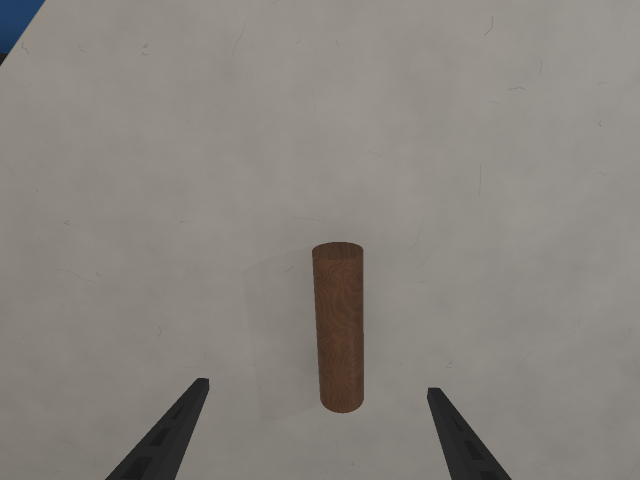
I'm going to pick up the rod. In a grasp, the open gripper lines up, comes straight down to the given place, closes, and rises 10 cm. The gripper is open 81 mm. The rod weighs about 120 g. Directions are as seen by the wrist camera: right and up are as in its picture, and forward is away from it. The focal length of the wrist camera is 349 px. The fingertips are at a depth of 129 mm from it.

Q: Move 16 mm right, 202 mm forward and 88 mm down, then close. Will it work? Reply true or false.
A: true

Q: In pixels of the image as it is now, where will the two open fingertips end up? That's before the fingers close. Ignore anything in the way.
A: [293, 388] and [378, 391]
